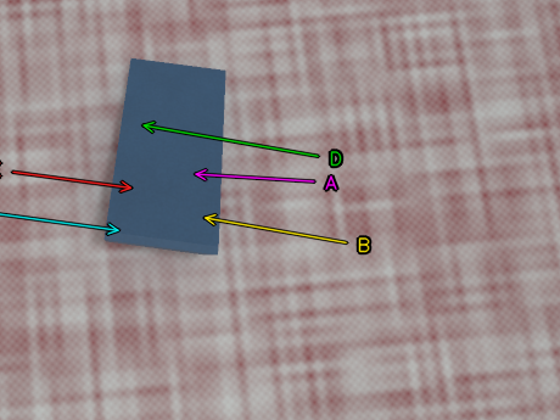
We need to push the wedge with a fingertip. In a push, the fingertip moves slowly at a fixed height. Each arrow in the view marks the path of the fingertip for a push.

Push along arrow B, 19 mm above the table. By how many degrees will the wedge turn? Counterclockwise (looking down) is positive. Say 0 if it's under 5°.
-24
